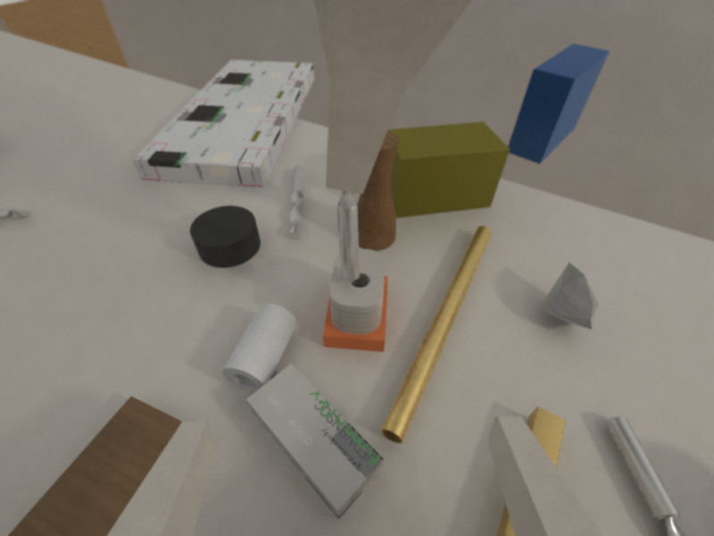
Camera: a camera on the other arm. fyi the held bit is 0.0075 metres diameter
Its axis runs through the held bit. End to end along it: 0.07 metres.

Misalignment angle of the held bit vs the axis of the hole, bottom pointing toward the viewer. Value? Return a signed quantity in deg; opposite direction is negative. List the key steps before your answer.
If it were straight, the held bit would be seen about 42° from end-on
It's seen about 58° from end-on
Its upper end leans 58 - 42 = 16° away from the viewer, so its bottom points toward the viewer
So: 16
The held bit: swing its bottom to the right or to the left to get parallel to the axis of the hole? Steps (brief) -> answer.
Bottom at [350, 277]
30 mm back along its center line: [347, 207]
If it were straight, that would be at [350, 219]
The difference has a component of 3.6 px to the left
At about 2.8 px/mm, that's 3.6 / 2.8 = 1.3 mm
Its upper end leans asin(1.3 / 30) = 2° that way, so its bottom points to the right
So: left
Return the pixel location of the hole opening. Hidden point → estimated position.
[359, 279]
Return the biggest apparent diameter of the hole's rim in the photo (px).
19 px
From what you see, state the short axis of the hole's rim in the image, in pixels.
14 px
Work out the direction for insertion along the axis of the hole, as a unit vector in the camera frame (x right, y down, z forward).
[-0.01, 0.69, 0.72]
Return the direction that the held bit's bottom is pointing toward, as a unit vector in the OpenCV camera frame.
[0.03, 0.86, 0.51]
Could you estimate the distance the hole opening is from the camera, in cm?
15.3 cm
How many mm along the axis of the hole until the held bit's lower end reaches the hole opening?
2.6 mm
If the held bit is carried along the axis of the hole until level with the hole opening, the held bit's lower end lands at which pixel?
[350, 281]
